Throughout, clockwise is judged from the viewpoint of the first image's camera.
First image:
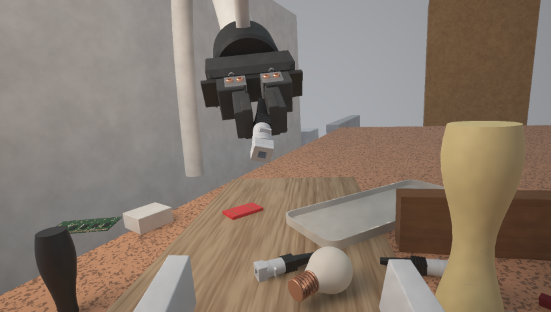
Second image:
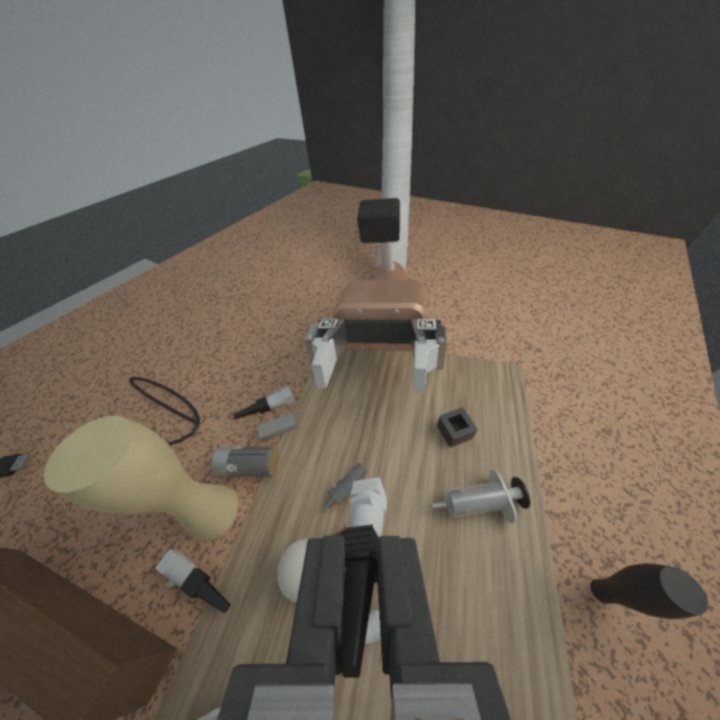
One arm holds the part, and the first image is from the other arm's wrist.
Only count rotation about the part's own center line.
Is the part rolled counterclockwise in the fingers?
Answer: no
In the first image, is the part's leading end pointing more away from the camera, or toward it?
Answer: toward
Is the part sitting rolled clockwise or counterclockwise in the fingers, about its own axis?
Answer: clockwise
